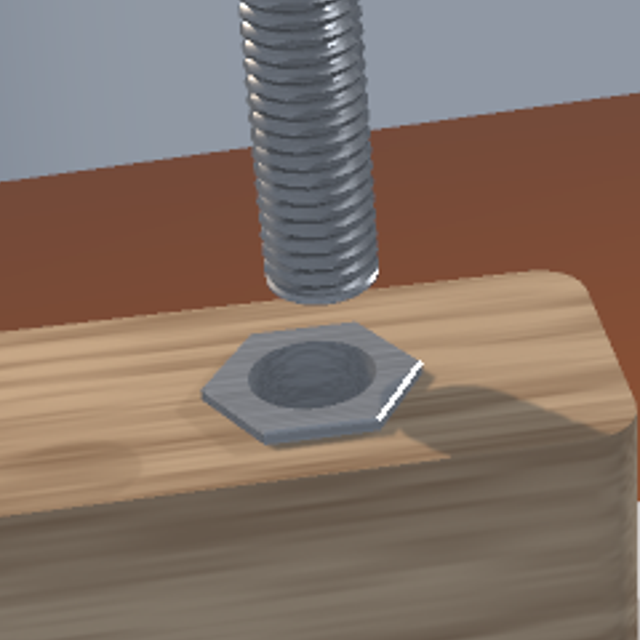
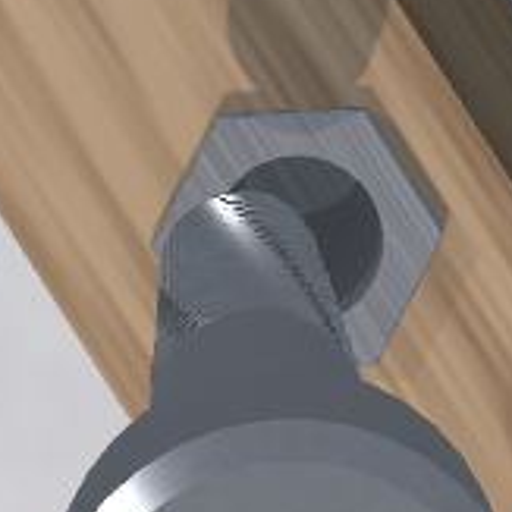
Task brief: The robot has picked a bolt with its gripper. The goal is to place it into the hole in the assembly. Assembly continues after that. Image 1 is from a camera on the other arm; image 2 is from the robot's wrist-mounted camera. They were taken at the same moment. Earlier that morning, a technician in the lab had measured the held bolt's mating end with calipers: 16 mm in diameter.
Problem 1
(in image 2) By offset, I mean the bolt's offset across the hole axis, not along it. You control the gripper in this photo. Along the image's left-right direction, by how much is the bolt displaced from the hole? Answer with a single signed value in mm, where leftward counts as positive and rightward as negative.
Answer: +5.5 mm

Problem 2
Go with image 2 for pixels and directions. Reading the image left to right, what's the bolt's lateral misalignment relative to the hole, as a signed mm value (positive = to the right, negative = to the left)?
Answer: -5.5 mm

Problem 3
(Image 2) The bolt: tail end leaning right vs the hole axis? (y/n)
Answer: Yes

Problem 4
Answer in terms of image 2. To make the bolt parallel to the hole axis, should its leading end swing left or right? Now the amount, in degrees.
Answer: Right, 3.3°

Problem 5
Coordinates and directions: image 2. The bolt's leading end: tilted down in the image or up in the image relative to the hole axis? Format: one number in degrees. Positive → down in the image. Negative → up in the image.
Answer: 1.0
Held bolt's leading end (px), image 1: [322, 276]
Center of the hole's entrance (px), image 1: [312, 374]
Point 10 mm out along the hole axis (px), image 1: [307, 310]
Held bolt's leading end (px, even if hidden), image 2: [240, 270]
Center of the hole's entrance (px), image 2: [297, 241]
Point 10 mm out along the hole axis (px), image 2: [297, 262]
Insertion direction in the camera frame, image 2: [0.00, 0.01, 1.00]
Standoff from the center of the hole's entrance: 12.3 mm
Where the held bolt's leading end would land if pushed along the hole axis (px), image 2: [244, 244]
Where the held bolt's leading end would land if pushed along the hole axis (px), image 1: [328, 353]
